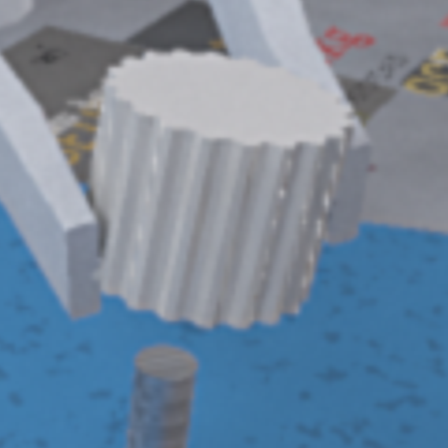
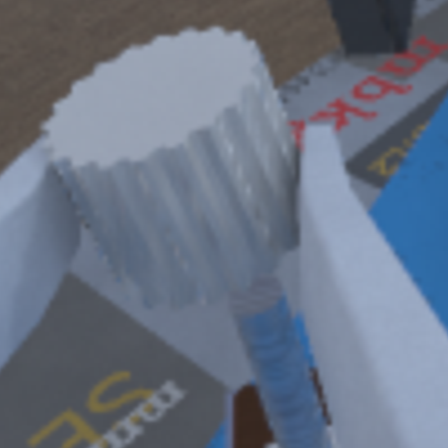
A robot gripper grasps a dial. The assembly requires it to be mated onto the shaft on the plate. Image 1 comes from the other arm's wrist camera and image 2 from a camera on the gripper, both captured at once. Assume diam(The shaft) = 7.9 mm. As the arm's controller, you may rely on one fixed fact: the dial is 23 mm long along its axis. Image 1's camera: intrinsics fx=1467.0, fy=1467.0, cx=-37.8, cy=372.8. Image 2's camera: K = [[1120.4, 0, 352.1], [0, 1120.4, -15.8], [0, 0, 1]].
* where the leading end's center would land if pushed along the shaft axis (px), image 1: [180, 357]
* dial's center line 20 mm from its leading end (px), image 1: [225, 116]
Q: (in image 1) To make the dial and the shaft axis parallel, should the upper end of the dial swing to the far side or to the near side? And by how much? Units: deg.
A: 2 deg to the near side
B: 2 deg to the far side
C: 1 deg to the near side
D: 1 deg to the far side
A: A
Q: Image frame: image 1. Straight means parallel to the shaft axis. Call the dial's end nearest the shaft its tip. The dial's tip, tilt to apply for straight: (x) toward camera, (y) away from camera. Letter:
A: y
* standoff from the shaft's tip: 13 mm
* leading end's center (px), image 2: [215, 228]
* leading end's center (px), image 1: [191, 268]
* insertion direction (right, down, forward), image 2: [0.21, 0.87, 0.45]
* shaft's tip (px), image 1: [166, 362]
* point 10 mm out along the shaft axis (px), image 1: [174, 294]
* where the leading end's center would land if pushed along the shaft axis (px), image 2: [239, 300]
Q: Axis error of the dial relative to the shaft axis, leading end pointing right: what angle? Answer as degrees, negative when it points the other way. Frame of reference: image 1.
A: -5
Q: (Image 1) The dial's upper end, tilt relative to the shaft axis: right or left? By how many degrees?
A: right, 5 deg
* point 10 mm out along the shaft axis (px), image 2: [237, 239]
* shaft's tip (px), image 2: [255, 294]
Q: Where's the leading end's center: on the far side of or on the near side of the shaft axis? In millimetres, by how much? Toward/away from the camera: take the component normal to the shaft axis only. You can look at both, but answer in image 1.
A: far side, 2 mm
